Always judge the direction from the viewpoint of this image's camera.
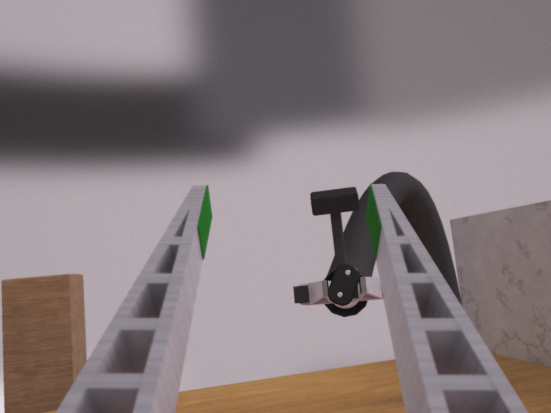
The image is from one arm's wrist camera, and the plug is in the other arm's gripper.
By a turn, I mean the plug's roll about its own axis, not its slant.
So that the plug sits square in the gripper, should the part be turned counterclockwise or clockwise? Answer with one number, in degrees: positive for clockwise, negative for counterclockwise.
-26
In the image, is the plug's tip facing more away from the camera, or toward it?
Toward
